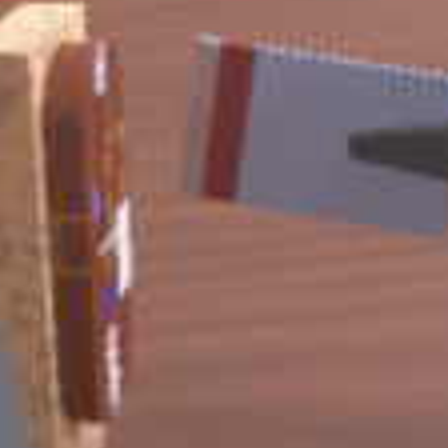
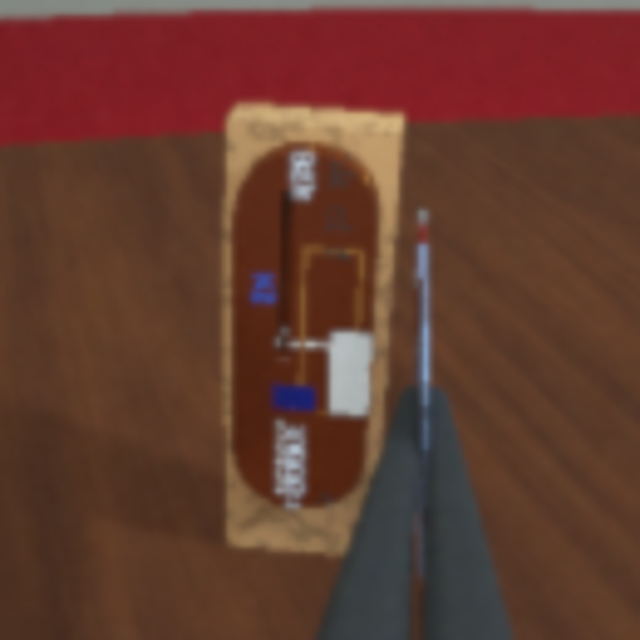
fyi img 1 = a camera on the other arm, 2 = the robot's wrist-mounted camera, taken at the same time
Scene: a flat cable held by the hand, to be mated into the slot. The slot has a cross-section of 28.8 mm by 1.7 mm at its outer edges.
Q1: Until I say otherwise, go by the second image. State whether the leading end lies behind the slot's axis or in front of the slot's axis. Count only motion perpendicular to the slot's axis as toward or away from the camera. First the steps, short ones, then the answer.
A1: The second image: leading end at (418, 291), slot at (284, 277)
The first image: leading end at (186, 117), slot at (102, 180)
Let g be the gap along the axis, d the offset away from the second image's camera, and s the offset to the right in the second image
s ≈ 20.6 mm
In the second image it looks -4.2 mm out along the axis: 0.42 g + 0.9 d - 0.12 s = -4.2
In the first image it looks 13.4 mm out along the axis: 0.96 g + 0.07 d + 0.26 s = 13.4
Solving: g = 8.8 mm, d = -6.0 mm
So: in front
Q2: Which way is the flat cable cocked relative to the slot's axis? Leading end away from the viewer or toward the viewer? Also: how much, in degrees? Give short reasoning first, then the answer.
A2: Leading end at (418, 291)
30 mm back along its center line: (421, 416)
If it were straight, that would be at (413, 388)
The difference has a component of 26.6 px away from the viewer
At about 6.8 px/mm, that's 26.6 / 6.8 = 3.9 mm
Its rear end leans asin(3.9 / 30) = 7° that way, so its leading end points toward the viewer
So: toward, 7°
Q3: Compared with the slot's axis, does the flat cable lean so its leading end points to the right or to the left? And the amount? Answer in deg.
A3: left, 3°
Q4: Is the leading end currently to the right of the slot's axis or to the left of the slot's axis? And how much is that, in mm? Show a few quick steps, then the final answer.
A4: Leading end at (418, 291), slot at (284, 277)
Gap along the axis ≈ 8.9 mm
Pushed straight in, it lands at (420, 267)
Its miss has a component of 131.5 px to the right
Scale that way ≈ 6.39 px/mm
Offset = 131.5 / 6.39 = 20.6 mm
So: right, 20.6 mm
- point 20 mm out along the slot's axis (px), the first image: (228, 187)
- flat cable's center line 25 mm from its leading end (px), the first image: (337, 142)
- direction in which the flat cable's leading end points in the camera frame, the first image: [-0.97, -0.18, 0.17]
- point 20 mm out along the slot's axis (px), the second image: (266, 334)
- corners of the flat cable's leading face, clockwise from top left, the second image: (419, 211), (425, 212), (418, 364), (413, 364)
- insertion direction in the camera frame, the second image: [-0.03, -0.38, 0.92]
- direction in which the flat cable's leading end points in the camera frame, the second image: [-0.06, -0.51, 0.86]
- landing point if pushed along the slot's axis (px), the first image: (135, 115)
